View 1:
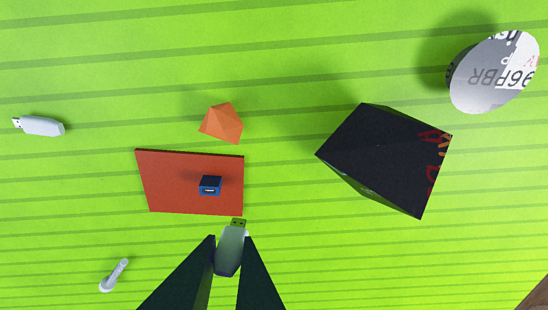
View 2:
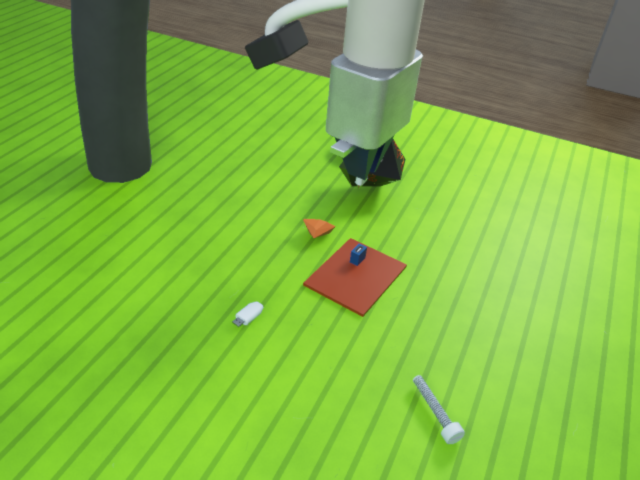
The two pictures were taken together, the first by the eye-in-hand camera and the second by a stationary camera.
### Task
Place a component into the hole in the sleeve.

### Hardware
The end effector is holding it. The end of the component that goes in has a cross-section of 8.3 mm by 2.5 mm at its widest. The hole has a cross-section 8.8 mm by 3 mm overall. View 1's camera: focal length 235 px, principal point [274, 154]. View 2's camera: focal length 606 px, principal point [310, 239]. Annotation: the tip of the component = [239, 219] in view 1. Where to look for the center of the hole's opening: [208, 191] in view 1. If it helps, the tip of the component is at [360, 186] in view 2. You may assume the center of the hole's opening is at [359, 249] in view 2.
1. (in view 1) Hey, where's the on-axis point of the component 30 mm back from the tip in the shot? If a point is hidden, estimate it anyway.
[223, 274]
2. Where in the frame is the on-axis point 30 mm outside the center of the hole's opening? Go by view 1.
[198, 221]
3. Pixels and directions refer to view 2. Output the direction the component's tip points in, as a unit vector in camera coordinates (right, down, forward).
[-0.09, 0.63, 0.77]
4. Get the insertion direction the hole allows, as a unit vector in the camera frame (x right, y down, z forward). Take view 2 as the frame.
[-0.06, 0.77, 0.64]
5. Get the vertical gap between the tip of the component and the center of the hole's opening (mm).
46.8 mm
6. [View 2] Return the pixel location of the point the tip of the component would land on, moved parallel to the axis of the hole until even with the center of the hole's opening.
[354, 225]
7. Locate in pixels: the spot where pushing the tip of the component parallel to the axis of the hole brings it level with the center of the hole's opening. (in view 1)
[246, 169]
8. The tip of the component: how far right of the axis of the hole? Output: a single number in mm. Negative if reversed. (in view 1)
23.2
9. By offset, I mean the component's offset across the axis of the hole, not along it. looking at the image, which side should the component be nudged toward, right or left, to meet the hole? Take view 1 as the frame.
left
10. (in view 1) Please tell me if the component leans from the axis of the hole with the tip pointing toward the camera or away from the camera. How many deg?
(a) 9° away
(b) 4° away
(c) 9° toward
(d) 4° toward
c
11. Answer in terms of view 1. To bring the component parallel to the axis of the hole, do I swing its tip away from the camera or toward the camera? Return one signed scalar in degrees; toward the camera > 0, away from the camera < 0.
-9
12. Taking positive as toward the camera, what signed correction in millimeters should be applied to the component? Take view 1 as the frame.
-27.5 mm
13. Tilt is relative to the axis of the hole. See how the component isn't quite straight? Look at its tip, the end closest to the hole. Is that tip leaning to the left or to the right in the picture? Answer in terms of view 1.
Right
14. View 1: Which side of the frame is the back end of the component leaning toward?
Left
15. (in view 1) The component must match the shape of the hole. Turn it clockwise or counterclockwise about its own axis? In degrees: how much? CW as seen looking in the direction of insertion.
Can't tell exactly from this view: probably between 7° clockwise and 22° counterclockwise. I'd look again from closer, or from another side.
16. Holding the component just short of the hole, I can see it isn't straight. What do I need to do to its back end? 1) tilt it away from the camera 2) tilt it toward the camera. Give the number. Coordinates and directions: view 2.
1
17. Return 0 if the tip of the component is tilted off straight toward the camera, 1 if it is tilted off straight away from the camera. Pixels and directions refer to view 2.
1
